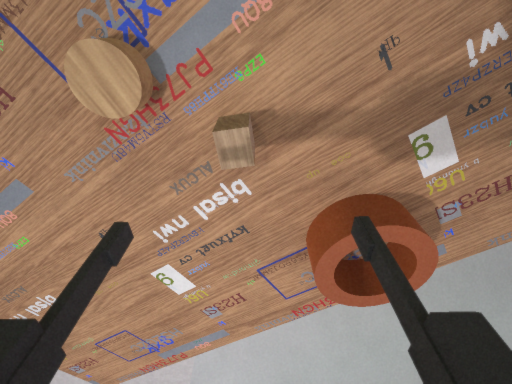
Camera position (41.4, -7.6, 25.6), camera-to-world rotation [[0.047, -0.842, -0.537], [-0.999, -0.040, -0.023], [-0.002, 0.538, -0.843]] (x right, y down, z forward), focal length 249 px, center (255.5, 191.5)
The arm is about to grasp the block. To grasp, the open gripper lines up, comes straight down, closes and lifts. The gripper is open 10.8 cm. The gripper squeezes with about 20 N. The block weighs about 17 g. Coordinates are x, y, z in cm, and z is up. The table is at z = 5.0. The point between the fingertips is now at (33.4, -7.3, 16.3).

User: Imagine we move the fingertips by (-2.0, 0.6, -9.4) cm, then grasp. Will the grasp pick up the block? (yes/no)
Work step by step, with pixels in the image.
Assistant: Open fingertips: (176, 173) and (303, 170)
Their height above the table: 1.9 cm
Way in: clear.
Between the pads: nothing. They close 0.7 cm to the side of it.
Answer: no
